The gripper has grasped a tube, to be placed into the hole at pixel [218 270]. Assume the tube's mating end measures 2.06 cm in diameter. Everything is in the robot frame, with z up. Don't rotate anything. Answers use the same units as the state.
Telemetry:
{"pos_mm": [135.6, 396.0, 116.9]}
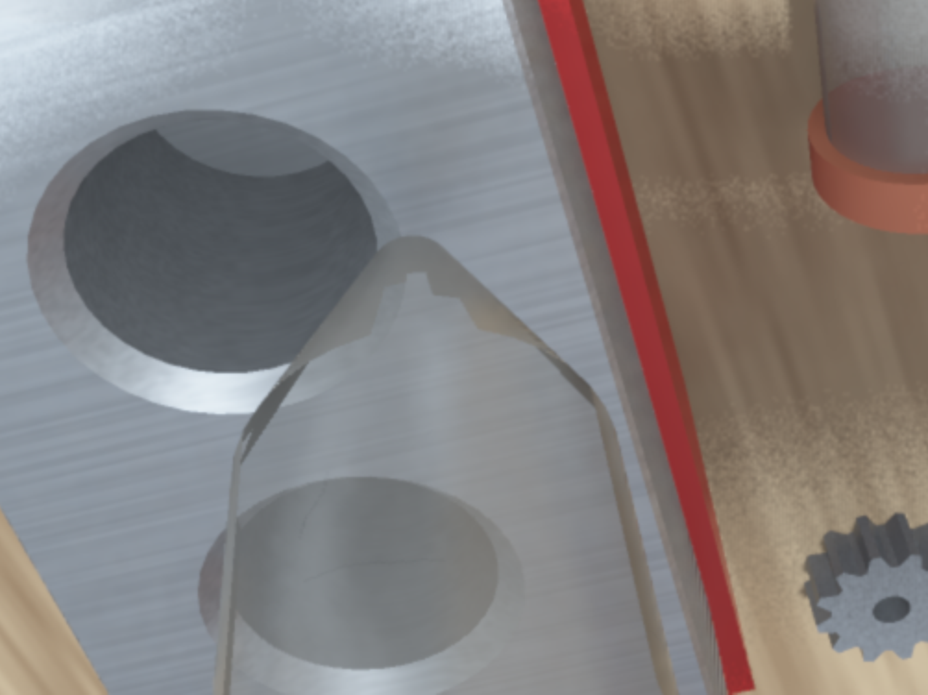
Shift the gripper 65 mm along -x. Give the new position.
[70.6, 396.0, 116.9]

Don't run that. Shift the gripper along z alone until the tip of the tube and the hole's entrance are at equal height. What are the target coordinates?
[135.6, 396.0, 113.0]
